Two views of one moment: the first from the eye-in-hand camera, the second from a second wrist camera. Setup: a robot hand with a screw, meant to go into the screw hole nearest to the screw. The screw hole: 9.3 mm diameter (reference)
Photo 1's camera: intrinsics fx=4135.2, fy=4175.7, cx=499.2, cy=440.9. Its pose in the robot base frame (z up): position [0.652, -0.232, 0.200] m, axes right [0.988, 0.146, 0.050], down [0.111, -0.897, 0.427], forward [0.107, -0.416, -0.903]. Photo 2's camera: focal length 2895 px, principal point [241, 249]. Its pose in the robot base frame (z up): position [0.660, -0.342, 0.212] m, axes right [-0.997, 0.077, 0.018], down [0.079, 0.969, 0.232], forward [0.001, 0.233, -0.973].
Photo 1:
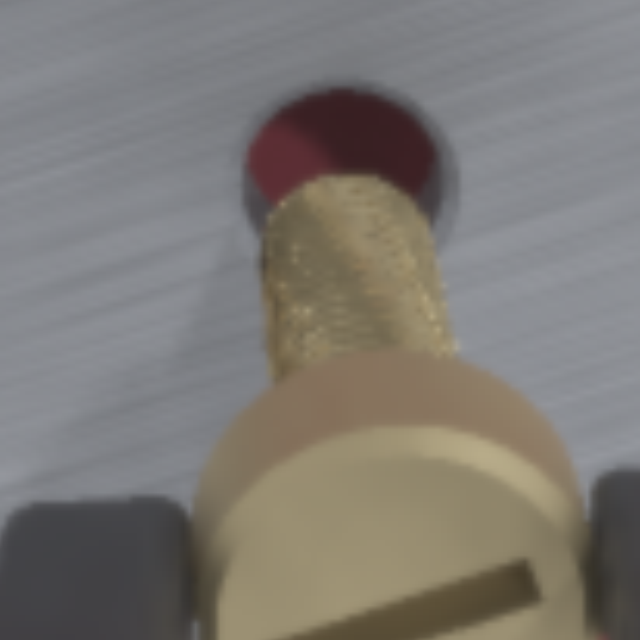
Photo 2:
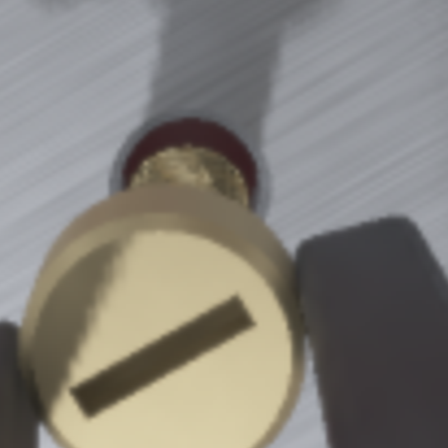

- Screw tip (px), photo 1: [345, 254]
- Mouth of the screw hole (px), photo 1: [342, 191]
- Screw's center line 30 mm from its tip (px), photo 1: [392, 561]
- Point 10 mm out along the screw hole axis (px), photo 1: [346, 277]
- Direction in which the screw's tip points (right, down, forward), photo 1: [-0.09, -0.42, 0.90]
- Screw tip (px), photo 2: [189, 204]
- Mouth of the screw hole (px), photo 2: [190, 189]
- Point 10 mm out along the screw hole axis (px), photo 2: [190, 222]
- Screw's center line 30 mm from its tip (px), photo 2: [166, 331]
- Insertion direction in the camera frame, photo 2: [-0.02, -0.23, 0.97]
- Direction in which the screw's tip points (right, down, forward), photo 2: [0.02, -0.24, 0.97]
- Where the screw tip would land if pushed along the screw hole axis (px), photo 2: [189, 183]
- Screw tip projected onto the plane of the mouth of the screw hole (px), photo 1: [343, 199]
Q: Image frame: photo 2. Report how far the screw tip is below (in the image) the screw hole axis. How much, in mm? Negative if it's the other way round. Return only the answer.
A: -0.4
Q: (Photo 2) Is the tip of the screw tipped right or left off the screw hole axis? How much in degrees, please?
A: Right, 2 degrees
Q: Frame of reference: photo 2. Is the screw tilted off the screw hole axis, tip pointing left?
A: No
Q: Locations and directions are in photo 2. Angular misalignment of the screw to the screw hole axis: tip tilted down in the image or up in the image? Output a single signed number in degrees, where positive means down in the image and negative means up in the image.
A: -1
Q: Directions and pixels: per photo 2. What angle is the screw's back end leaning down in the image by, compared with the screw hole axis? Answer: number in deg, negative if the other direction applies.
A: 1
